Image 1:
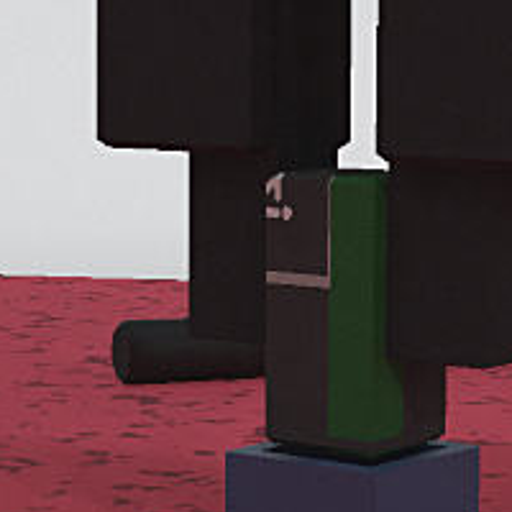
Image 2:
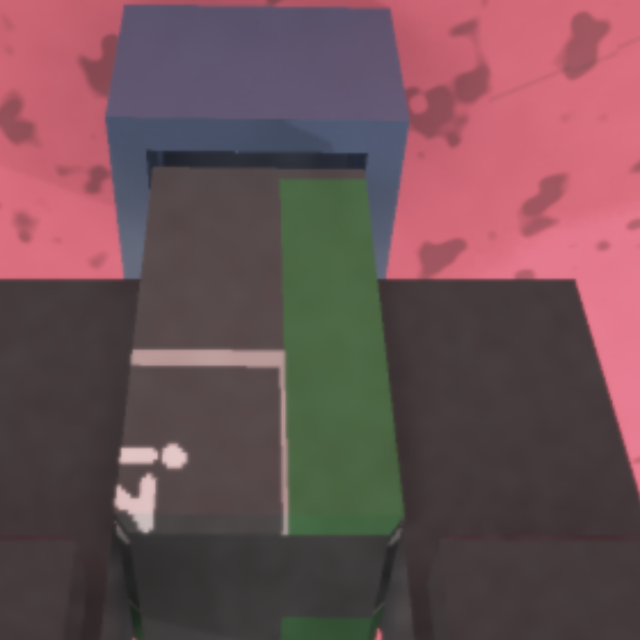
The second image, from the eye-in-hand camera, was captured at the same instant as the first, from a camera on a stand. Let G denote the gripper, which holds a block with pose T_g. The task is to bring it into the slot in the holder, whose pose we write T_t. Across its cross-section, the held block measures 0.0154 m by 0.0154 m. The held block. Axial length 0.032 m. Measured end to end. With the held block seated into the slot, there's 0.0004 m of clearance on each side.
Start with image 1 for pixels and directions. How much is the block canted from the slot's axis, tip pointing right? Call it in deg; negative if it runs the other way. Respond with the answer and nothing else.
0

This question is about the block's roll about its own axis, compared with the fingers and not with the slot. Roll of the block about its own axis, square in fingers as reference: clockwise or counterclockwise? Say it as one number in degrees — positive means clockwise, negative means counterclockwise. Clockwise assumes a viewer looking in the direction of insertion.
1

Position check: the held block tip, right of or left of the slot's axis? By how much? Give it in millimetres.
right, 0.2 mm
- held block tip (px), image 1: (356, 441)
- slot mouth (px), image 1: (354, 448)
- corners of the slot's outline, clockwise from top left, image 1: (257, 450), (339, 431), (448, 446), (370, 467)
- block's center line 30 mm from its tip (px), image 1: (359, 190)
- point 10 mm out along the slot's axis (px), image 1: (355, 365)
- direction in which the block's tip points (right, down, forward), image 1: [-0.02, 0.99, 0.11]
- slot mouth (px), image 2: (255, 239)
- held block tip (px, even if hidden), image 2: (257, 244)
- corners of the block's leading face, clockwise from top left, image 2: (164, 169), (353, 172), (338, 310), (173, 308)
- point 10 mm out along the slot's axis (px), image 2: (255, 327)
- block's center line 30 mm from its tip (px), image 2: (257, 569)
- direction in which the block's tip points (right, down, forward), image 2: [0.00, -0.77, 0.64]
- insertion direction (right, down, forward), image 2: [0.00, -0.77, 0.64]
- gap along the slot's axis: 0.8 mm
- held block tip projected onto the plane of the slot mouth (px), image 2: (257, 238)
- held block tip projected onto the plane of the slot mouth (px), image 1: (355, 448)
